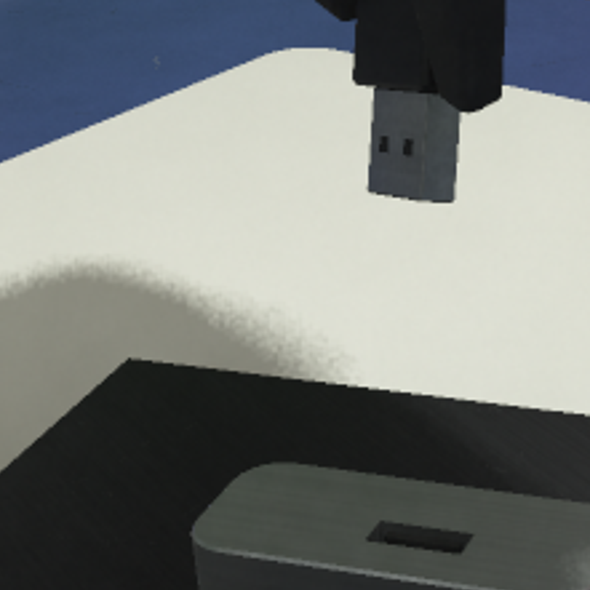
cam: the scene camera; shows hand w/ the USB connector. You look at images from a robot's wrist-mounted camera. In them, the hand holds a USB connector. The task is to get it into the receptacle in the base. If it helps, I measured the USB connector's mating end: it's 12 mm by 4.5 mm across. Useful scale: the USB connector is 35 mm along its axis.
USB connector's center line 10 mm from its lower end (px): (416, 108)
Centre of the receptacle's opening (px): (419, 537)
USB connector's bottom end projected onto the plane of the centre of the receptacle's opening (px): (434, 518)
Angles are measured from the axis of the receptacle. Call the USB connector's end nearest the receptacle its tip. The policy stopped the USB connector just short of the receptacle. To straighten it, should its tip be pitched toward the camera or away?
Its tip should be pitched away from the camera.
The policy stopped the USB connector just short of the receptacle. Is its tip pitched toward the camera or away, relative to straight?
Its tip is pitched toward the camera.
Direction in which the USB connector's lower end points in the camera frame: [-0.08, 0.99, 0.13]
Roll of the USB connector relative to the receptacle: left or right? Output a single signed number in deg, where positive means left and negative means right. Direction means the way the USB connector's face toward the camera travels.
37
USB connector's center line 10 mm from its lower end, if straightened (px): (403, 113)
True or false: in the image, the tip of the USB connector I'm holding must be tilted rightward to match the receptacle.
True
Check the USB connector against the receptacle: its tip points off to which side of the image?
Left
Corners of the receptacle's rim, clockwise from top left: (380, 520), (474, 534), (460, 554), (364, 540)
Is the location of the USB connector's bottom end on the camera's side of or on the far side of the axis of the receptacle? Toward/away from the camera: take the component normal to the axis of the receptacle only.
Far side
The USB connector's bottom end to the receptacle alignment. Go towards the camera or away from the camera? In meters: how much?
0.0041 m towards
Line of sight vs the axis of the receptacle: 59°
